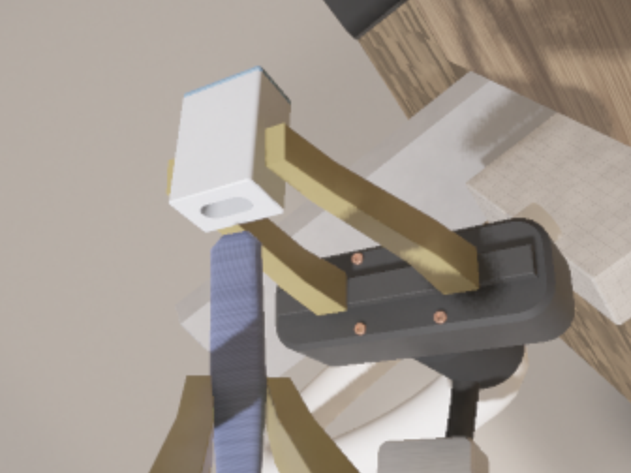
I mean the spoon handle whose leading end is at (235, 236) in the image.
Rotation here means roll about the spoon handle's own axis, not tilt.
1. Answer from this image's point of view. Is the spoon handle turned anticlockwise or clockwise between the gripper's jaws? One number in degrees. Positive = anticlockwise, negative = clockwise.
21

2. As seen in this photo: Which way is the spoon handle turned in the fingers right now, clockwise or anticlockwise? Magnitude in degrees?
anticlockwise, 21°

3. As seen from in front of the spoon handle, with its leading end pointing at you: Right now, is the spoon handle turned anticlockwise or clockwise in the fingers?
clockwise

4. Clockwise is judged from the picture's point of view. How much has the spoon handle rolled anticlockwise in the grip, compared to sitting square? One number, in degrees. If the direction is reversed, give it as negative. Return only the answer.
21
